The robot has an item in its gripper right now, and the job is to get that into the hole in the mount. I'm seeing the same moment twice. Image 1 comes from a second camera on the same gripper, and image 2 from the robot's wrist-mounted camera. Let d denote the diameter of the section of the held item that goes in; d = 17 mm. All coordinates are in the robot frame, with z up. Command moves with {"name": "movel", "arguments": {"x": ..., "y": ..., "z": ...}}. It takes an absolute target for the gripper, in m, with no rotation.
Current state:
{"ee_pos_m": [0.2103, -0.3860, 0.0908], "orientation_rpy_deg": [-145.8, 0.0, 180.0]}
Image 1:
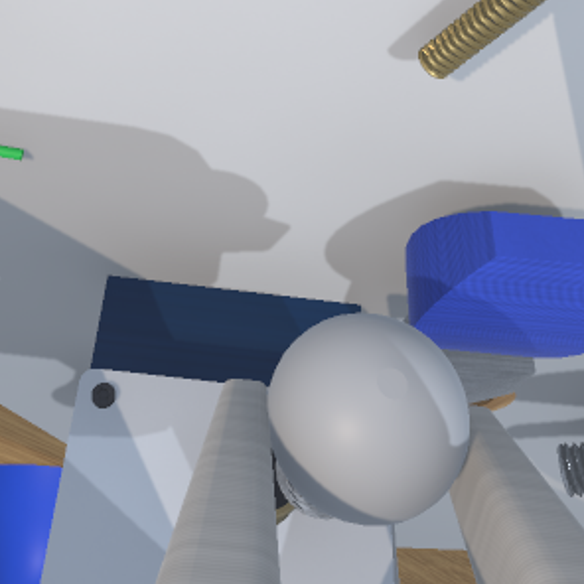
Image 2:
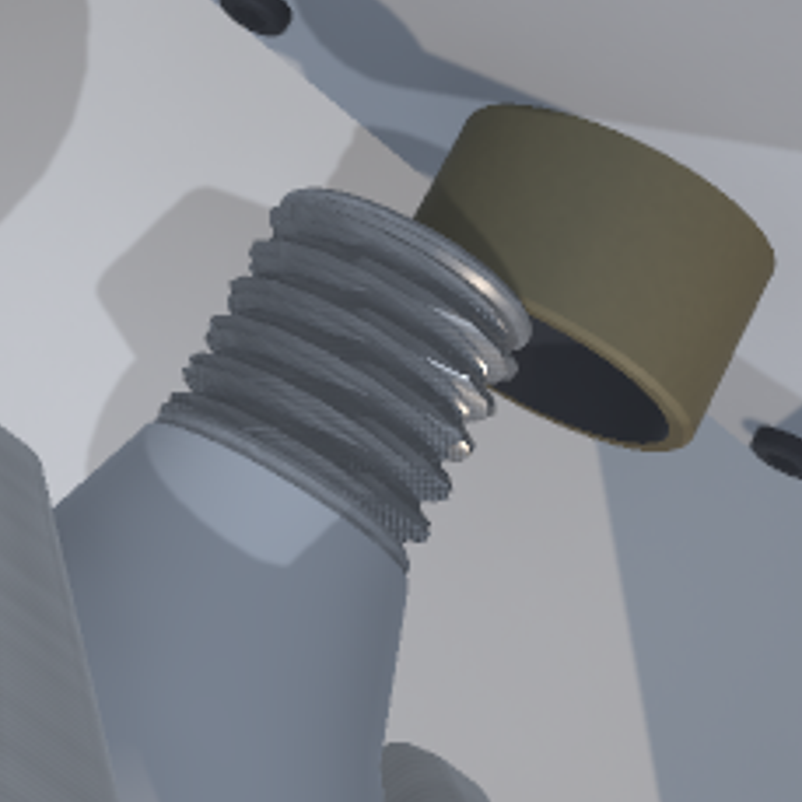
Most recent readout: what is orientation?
[-145.8, 0.0, 180.0]

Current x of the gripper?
0.2103
